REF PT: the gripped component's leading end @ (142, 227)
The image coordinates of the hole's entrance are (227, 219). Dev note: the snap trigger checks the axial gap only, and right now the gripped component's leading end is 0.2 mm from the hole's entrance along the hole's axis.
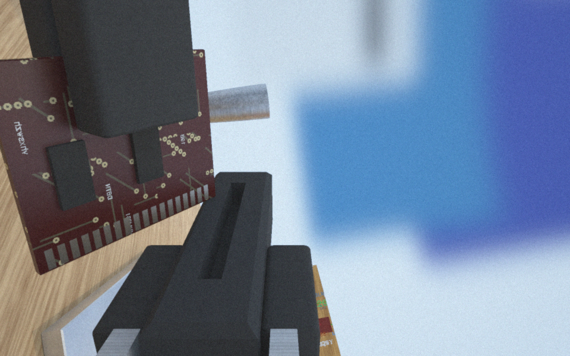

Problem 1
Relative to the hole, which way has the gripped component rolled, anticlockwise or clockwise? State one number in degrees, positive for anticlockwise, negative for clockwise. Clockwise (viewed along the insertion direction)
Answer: -37

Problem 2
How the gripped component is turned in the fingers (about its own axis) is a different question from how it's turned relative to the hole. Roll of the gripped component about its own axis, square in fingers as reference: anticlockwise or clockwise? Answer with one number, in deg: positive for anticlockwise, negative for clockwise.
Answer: 0

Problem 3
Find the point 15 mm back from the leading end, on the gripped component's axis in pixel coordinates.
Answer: (131, 157)

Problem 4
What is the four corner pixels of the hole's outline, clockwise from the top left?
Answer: (231, 182), (246, 182), (221, 279), (197, 279)

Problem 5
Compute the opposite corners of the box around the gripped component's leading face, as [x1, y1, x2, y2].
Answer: [36, 195, 215, 276]

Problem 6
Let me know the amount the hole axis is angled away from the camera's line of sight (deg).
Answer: 62°

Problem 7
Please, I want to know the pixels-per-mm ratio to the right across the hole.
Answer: 4.8

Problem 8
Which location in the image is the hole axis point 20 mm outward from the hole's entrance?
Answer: (221, 126)

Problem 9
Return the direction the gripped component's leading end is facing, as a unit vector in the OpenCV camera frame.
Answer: [0.00, 0.93, 0.37]

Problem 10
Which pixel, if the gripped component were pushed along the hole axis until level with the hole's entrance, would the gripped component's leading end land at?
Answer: (142, 228)

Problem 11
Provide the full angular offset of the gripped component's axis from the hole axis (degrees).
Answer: 0°
